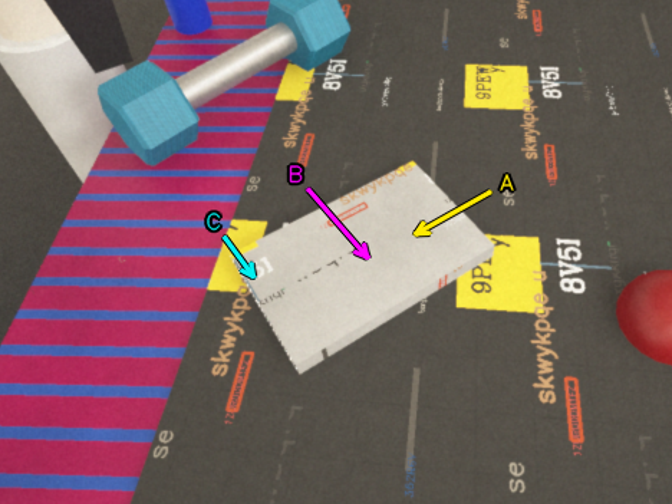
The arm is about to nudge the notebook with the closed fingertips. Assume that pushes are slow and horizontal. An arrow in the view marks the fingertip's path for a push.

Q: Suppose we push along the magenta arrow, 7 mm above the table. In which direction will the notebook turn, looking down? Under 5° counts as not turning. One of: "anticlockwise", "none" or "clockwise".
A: none
